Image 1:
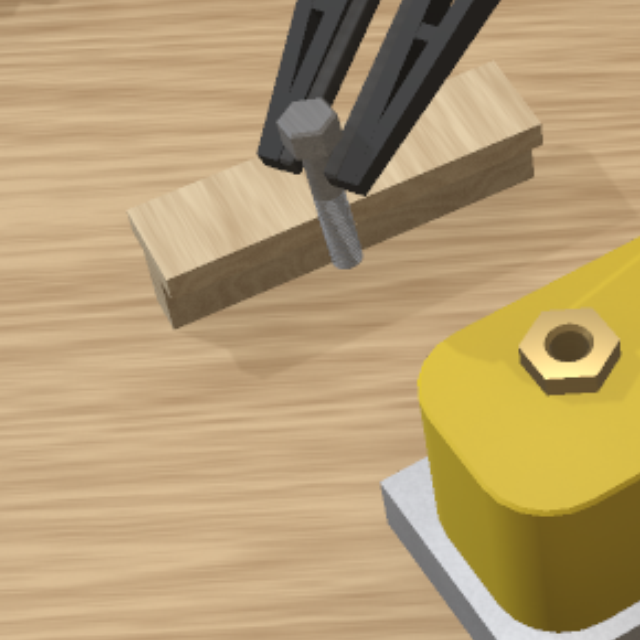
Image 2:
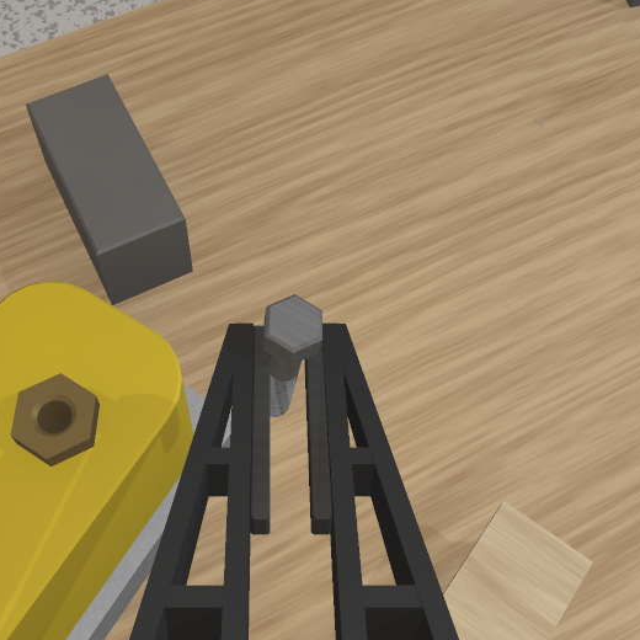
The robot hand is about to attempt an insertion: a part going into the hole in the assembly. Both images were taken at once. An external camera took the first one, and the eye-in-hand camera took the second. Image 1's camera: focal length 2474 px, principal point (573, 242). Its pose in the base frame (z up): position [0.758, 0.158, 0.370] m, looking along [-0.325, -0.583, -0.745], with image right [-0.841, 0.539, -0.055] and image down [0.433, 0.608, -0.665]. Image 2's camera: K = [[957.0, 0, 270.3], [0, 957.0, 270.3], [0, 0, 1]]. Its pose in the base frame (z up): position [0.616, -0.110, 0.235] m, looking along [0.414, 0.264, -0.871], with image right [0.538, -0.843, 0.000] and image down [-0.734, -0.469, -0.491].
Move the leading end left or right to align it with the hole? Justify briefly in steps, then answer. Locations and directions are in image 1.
Leading end at (347, 258), hole at (569, 342)
Gap along the axis ≈ 3.9 mm
Pushed straight in, it lands at (350, 275)
Its miss has a component of 206.7 px left
Scale that way ≈ 6.6 px/mm
Offset = 206.7 / 6.6 = 31.3 mm
Answer: Right
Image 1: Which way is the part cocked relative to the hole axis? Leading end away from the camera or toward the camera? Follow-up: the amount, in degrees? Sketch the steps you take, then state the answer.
If it were straight, the part would be seen about 42° from end-on
It's seen about 45° from end-on
Its tail end leans 45 - 42 = 3° away from the camera, so its leading end points toward the camera
Answer: Toward, 3 deg
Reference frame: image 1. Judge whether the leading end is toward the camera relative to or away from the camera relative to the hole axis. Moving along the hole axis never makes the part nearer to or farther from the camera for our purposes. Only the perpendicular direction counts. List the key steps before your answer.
Image 1: leading end at (347, 258), hole at (569, 342)
Image 2: leading end at (274, 403), hole at (53, 415)
Let g be the gap along the axis, d the offset away from image 1's camera, and s the offset to the right in image 1
s ≈ -31.3 mm
In image 1 it looks 15.8 mm out along the axis: 0.64 g + 0.77 d + 0.05 s = 15.8
In image 2 it looks -15.9 mm out along the axis: 0.41 g - 0.91 d - 0.01 s = -15.9
Solving: g = 3.7 mm, d = 19.5 mm
Answer: Away
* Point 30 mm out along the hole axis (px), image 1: (556, 207)
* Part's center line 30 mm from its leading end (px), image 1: (306, 116)
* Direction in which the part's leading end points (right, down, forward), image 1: [0.13, 0.69, 0.72]
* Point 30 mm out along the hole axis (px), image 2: (11, 337)
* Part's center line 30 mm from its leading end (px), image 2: (294, 322)
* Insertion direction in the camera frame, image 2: [0.00, 0.49, 0.87]
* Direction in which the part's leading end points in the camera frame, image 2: [-0.09, 0.49, 0.87]
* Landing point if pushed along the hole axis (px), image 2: (274, 412)
